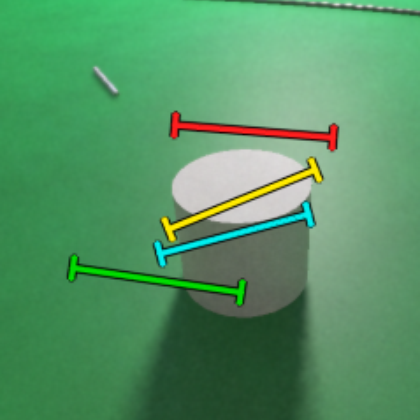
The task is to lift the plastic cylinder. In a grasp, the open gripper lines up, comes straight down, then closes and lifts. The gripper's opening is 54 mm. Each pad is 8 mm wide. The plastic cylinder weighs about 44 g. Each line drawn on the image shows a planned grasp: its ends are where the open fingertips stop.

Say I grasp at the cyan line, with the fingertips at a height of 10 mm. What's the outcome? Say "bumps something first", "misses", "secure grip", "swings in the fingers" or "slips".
secure grip
